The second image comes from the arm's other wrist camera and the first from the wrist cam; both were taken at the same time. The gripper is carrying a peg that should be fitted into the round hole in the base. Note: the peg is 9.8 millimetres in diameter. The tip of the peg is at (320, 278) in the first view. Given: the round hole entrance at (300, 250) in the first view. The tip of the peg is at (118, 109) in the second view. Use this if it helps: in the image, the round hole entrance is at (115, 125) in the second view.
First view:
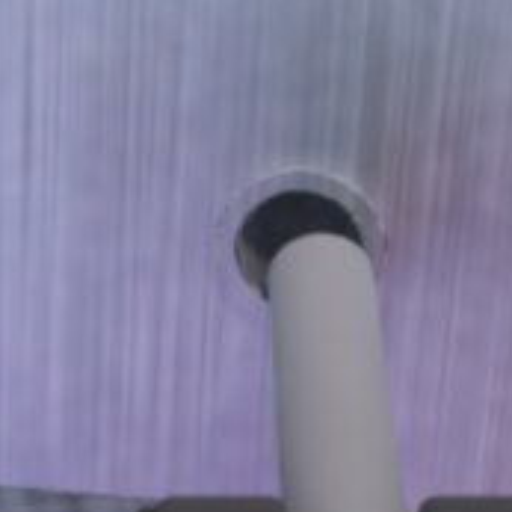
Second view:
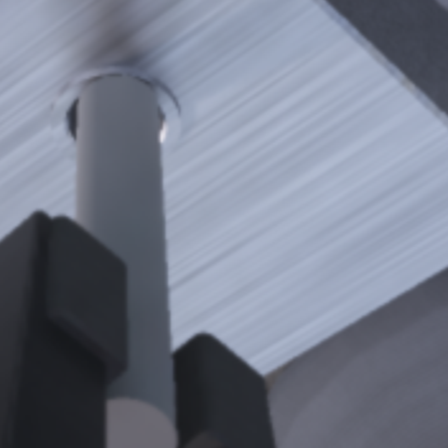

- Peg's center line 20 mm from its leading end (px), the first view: (333, 406)
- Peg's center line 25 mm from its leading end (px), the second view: (119, 239)
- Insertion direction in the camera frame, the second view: [0.03, -0.50, 0.86]
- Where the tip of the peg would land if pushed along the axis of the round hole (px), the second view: (118, 105)
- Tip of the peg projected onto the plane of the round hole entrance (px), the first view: (320, 275)

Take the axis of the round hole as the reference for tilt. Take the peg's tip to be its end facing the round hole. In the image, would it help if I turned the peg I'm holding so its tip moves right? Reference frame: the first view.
Yes

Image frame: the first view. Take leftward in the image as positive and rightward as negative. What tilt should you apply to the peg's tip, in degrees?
-5.0°

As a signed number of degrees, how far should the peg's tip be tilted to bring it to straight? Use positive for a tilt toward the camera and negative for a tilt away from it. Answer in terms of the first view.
-6.5°

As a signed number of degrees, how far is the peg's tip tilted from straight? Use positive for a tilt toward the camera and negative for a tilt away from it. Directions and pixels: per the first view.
+6.5°

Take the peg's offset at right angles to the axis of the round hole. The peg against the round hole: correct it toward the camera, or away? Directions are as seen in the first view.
toward the camera

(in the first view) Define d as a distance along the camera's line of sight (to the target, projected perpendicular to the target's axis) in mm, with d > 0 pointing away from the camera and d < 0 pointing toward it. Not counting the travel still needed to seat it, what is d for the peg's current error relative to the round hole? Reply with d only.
2.4

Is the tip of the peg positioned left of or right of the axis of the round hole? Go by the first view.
Right

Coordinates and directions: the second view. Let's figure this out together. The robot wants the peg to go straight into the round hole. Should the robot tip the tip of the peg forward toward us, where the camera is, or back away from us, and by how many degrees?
Forward toward us, 8.1 degrees.

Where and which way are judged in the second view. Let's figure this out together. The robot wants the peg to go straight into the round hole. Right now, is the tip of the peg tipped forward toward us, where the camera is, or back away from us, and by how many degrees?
Back away from us, 8.1 degrees.
